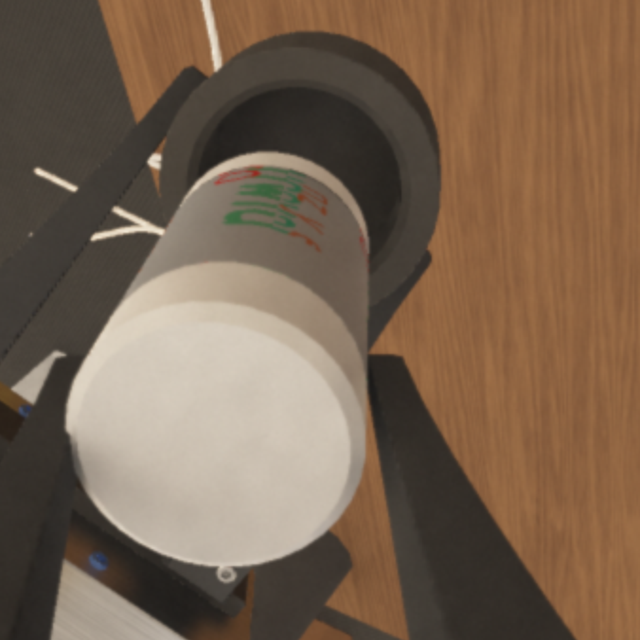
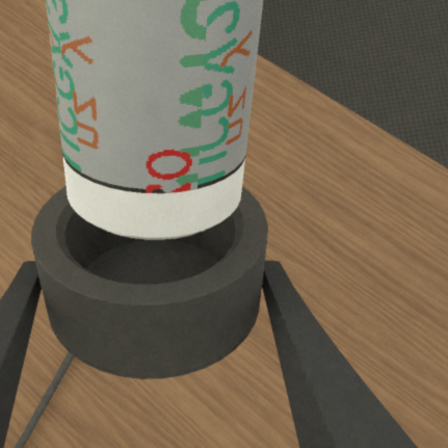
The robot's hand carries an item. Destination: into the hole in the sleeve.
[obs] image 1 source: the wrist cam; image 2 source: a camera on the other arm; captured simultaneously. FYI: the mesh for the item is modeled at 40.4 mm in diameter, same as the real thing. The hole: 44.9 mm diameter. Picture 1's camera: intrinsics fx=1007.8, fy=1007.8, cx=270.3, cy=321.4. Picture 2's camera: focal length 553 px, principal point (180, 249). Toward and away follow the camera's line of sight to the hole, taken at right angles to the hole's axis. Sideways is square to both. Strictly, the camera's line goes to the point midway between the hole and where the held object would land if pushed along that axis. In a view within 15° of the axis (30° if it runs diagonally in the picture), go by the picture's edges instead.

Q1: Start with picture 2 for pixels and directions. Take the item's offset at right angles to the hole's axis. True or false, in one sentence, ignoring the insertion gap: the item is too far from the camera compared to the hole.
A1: False, it is not too far from the camera.
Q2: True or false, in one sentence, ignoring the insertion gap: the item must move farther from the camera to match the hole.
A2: True, it must move farther from the camera.
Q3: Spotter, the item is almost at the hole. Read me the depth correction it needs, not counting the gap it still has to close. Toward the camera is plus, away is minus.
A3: -8 mm
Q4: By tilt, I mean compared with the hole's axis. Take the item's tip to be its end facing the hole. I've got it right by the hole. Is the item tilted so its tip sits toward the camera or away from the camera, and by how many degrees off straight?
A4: Tip toward the camera, 2°
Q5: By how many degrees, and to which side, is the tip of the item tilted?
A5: 2° to the left
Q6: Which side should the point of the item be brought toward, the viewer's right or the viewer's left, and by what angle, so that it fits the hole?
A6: The viewer's right, 2°
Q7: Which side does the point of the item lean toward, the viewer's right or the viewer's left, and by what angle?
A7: The viewer's left, 2°
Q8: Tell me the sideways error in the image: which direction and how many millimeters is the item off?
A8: Right, 1 mm
